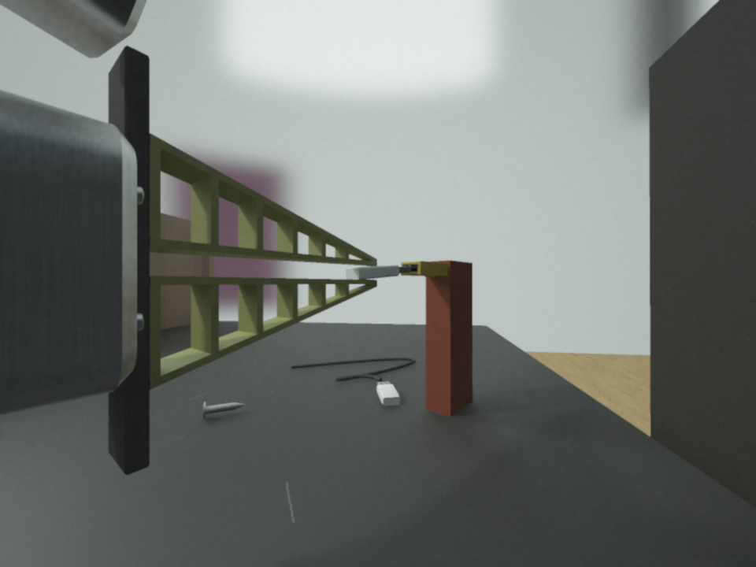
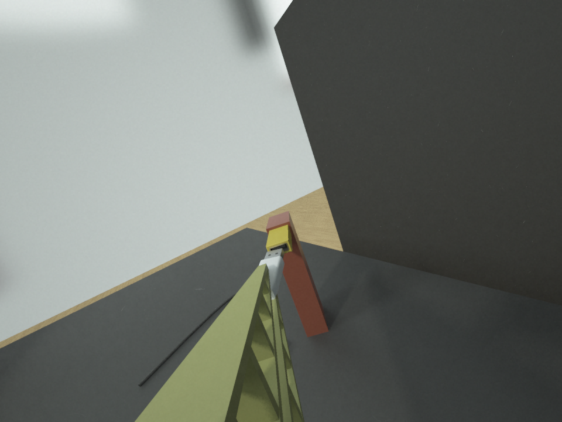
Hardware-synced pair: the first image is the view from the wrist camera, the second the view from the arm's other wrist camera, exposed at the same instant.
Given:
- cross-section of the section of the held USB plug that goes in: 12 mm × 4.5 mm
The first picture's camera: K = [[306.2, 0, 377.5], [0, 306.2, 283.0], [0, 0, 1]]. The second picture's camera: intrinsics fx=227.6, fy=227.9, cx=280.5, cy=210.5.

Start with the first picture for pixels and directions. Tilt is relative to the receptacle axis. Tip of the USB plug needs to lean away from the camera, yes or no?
Yes
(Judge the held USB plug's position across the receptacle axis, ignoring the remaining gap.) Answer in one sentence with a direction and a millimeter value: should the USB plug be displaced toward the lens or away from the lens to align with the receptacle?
It should be displaced 2.8 mm toward the lens.
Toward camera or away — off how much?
2.8 mm away from the camera.
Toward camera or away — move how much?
2.8 mm toward the camera.
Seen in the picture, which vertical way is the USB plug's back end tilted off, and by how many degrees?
Down, 6.0°
